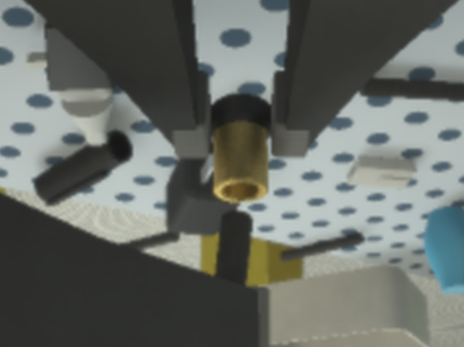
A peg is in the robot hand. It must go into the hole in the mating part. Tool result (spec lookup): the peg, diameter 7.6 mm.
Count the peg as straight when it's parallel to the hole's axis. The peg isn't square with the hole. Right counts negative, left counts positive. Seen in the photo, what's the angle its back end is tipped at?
6°
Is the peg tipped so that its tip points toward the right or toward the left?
Its tip points toward the right.
